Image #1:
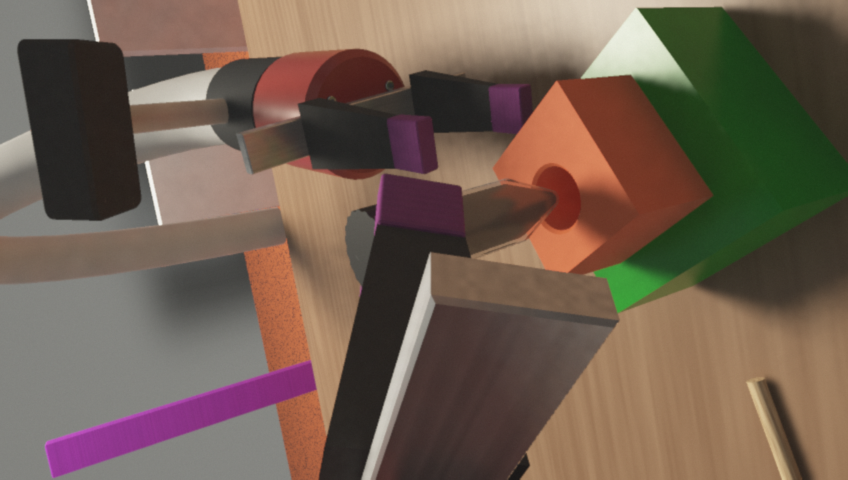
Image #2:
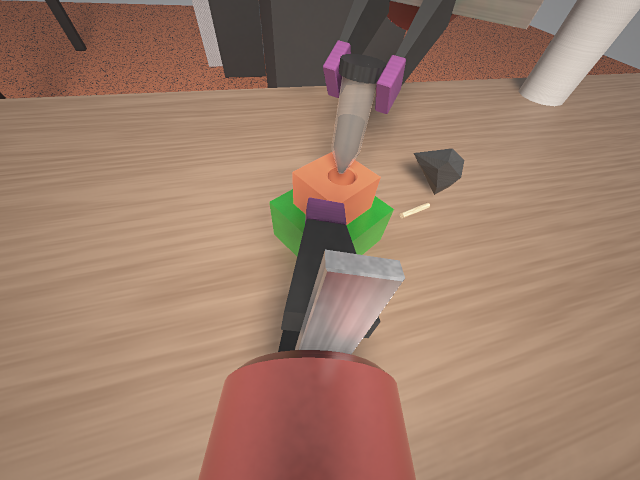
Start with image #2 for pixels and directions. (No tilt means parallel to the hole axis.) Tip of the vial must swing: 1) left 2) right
2

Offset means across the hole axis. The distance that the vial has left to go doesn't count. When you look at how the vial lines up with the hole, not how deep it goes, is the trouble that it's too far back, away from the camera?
Yes

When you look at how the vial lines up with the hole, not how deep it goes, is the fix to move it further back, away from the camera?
No

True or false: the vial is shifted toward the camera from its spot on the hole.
False

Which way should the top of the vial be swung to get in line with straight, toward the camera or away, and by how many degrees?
Toward the camera, 5°

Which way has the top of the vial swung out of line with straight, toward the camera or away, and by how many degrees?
Away from the camera, 5°

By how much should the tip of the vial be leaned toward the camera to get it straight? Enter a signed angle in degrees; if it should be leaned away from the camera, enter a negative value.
-5°

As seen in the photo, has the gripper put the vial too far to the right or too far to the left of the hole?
It has put it too far to the left.

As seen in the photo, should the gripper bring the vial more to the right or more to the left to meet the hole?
It should bring it more to the right.
